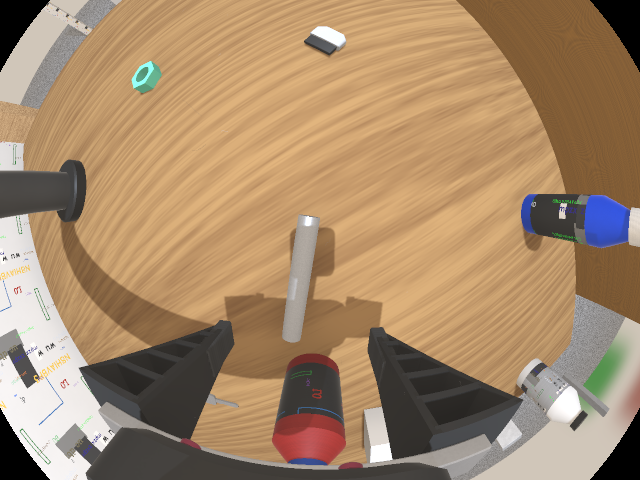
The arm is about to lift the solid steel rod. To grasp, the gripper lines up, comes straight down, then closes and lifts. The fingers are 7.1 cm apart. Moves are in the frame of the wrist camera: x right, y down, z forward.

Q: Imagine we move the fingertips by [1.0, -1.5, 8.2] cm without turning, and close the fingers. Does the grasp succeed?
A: Yes

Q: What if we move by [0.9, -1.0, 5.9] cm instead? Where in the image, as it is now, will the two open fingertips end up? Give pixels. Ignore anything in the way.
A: [271, 291] and [365, 294]

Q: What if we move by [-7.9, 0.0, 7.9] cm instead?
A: [188, 292] and [257, 299]
